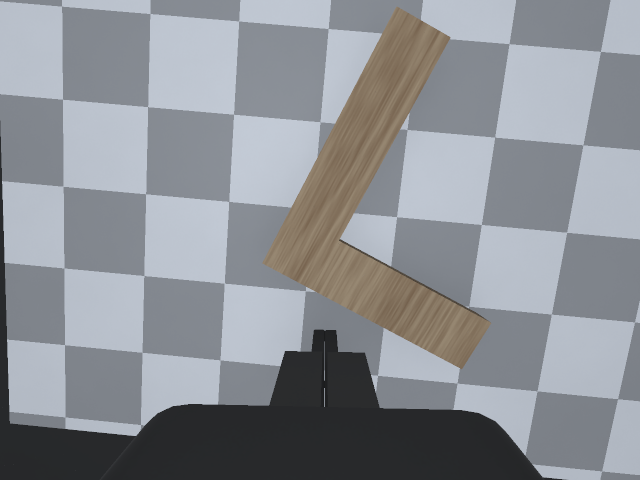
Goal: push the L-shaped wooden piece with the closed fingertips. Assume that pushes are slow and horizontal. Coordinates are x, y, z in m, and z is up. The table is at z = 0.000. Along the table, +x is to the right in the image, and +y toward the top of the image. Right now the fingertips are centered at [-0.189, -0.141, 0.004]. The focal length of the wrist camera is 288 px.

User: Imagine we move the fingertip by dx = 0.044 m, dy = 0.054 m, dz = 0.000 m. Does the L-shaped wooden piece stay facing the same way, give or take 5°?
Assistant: No

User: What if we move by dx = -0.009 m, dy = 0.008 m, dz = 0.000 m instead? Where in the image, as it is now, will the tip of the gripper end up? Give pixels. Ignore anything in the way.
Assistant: [307, 332]

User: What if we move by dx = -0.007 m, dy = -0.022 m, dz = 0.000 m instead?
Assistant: [311, 384]

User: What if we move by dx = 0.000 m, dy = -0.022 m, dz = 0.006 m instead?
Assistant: [324, 390]
